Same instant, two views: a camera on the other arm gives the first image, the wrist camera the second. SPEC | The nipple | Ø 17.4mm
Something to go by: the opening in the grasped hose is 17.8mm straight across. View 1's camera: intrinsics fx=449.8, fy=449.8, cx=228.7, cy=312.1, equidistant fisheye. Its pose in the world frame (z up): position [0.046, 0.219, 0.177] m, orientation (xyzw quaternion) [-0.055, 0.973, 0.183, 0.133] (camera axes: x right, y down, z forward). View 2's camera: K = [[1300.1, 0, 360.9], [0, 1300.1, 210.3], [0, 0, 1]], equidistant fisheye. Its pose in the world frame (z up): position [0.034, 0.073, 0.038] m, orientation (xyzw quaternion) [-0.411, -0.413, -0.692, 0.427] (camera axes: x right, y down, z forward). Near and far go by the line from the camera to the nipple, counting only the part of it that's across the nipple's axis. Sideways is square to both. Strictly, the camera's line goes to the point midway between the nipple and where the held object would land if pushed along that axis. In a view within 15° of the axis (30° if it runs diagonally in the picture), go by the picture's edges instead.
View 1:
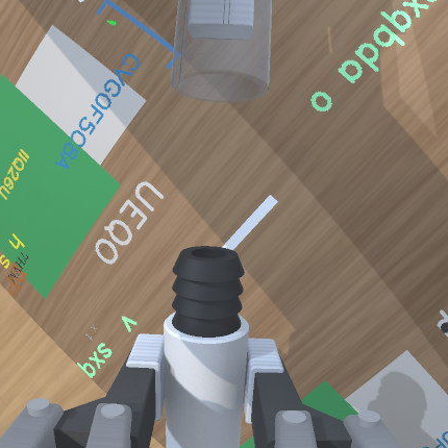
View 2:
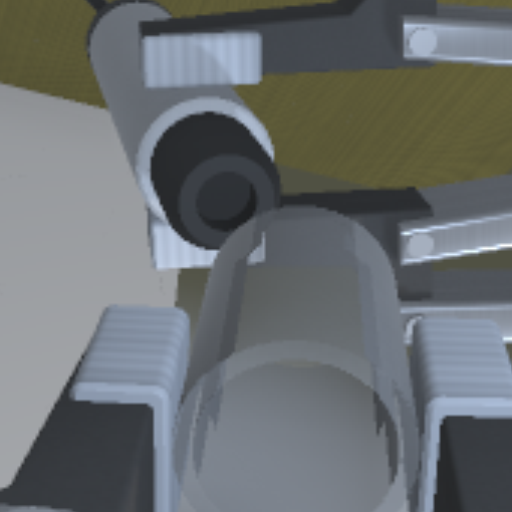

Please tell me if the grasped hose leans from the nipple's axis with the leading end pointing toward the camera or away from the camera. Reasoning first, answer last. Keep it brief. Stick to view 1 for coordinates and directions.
If it were straight, the grasped hose would be seen about 96° from end-on
It's seen about 110° from end-on
Its back end leans 110 - 96 = 14° away from the camera, so its leading end points toward the camera
Answer: toward

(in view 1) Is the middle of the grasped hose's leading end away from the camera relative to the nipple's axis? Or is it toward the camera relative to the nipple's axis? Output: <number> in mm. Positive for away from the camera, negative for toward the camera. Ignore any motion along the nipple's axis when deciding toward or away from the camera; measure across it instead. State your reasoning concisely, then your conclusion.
View 1: leading end at (219, 88), nipple at (209, 253)
View 2: leading end at (301, 295), nipple at (226, 201)
Let g be the gap along the axis, d the offset away from view 1's camera, and s the offset to the right in view 1
s ≈ 0.6 mm
In view 1 it looks 36.5 mm out along the axis: 0.96 g + 0.27 d = 36.5
In view 2 it looks 1.8 mm across the axis (right is positive): -0.89 d + 0.46 s = 1.8
Solving: g = 38.5 mm, d = -1.7 mm
Answer: -1.7
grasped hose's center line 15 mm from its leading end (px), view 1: (223, 29)
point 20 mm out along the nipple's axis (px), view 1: (212, 168)
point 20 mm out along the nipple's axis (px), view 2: (254, 248)
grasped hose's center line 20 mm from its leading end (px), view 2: (298, 369)
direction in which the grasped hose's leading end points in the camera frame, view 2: [-0.03, -0.30, 0.95]
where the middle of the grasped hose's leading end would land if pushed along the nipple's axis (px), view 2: (238, 196)
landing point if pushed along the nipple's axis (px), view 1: (211, 255)
